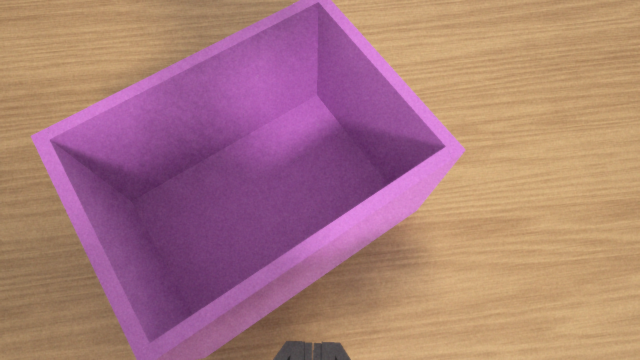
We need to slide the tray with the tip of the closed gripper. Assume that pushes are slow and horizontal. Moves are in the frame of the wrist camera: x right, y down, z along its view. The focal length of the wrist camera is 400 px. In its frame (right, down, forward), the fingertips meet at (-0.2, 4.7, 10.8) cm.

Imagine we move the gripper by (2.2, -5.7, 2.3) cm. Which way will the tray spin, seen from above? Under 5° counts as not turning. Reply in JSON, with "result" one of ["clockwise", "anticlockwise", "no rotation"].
{"result": "anticlockwise"}

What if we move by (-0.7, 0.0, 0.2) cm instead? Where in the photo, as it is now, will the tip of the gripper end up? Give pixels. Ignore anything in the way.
(287, 350)
